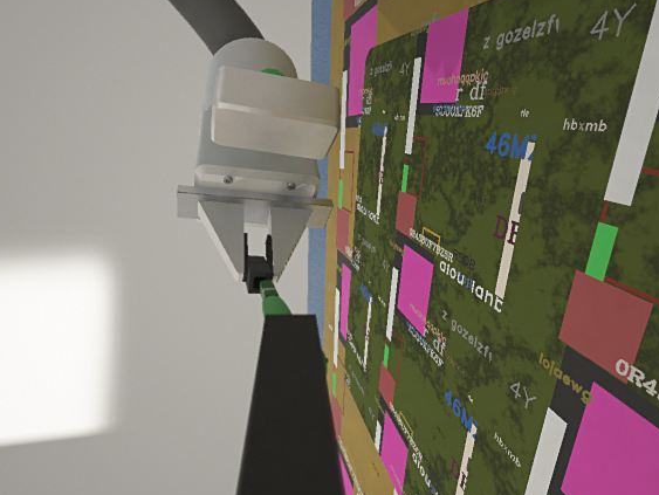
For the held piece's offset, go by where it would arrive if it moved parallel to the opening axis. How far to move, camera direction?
0.9 mm toward the camera.

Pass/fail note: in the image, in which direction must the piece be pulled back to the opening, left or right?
Left
